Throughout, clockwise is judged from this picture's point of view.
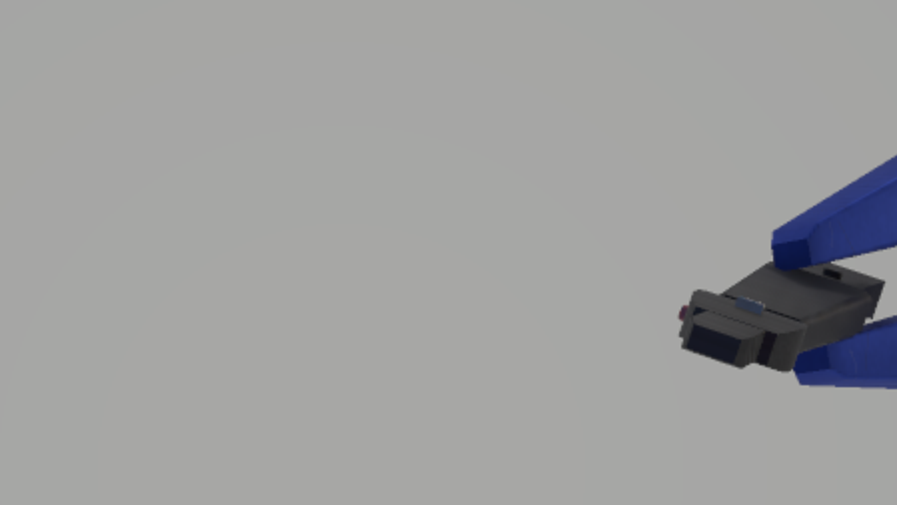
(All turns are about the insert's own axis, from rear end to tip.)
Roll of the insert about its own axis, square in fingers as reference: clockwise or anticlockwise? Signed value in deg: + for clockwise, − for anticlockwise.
29.0
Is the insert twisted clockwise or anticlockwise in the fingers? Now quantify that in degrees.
29.0 degrees clockwise
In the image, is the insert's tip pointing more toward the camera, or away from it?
Toward
